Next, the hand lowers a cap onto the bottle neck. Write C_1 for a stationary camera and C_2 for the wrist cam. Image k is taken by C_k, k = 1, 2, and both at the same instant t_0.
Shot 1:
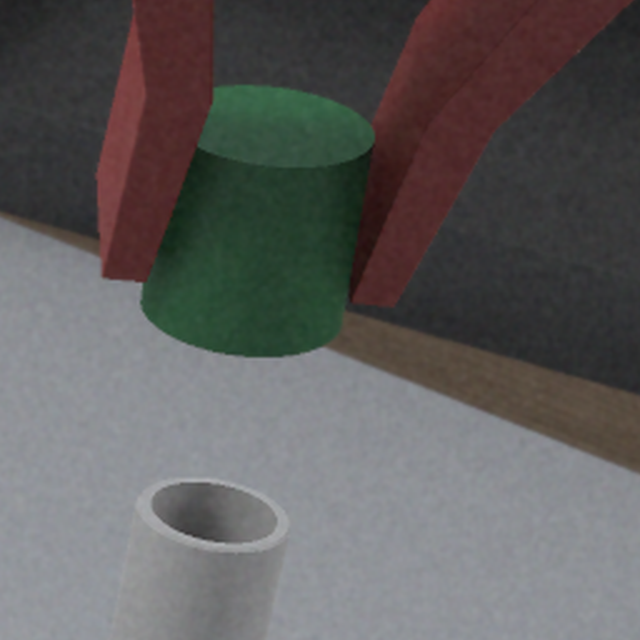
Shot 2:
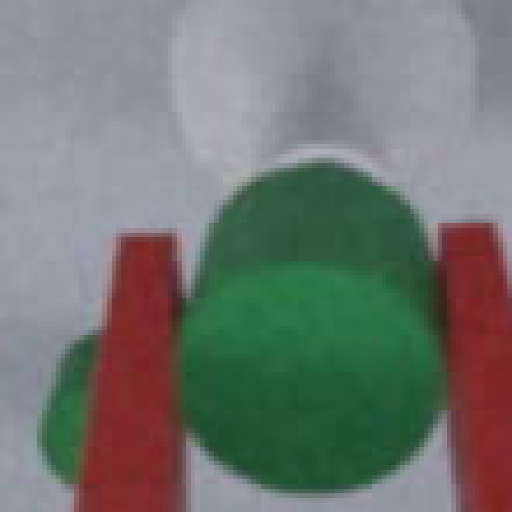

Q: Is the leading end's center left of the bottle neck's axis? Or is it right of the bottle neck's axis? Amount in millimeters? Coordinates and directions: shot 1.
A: Left, 1.5 mm
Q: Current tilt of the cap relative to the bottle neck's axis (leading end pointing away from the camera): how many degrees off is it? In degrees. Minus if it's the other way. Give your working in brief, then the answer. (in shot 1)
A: Leading end at (240,314)
20 mm back along its center line: (268,138)
If it were straight, that would be at (276,138)
The difference has a component of 0.9 px toward the camera
At about 3.68 px/mm, that's 0.9 / 3.68 = 0.2 mm
Its back end leans asin(0.2 / 20) = 1° that way, so its leading end points away from the camera
So: +1
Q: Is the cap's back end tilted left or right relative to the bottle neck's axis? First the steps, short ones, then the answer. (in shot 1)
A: Leading end at (240,314)
20 mm back along its center line: (268,138)
If it were straight, that would be at (276,138)
The difference has a component of 8.1 px left
At about 9.9 px/mm, that's 8.1 / 9.9 = 0.8 mm
Its back end leans asin(0.8 / 20) = 2° that way, so its leading end points right
So: Left
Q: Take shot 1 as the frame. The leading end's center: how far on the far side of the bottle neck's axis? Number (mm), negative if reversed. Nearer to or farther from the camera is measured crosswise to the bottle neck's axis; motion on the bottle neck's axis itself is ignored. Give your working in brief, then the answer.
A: Shot 1: leading end at (240,314), bottle neck at (214,512)
Shot 2: leading end at (318,268), bottle neck at (324,218)
Let g be the gap along the axis, d the offset away from shot 1's camera, and s the offset to the right in shot 1
s ≈ -1.5 mm
In shot 1 it looks 21.0 mm out along the axis: 0.89 g + 0.45 d = 21.0
In shot 2 it looks 4.6 mm out along the axis: 0.39 g - 0.9 d + 0.2 s = 4.6
Solving: g = 21.6 mm, d = 3.9 mm
So: +3.9
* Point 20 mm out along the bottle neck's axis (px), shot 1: (249,345)
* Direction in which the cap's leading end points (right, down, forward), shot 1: [-0.03, 0.85, 0.53]
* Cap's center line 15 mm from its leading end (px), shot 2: (311,346)
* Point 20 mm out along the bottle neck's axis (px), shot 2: (326,301)
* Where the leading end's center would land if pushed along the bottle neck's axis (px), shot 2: (317,182)
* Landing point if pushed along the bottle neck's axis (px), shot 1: (203,493)
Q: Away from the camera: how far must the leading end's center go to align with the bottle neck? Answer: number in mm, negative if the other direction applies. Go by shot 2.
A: +4.1
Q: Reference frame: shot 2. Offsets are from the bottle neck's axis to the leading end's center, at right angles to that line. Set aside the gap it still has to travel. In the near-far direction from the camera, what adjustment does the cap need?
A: Move it farther from the camera.
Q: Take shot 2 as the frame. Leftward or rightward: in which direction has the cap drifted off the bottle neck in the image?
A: Leftward
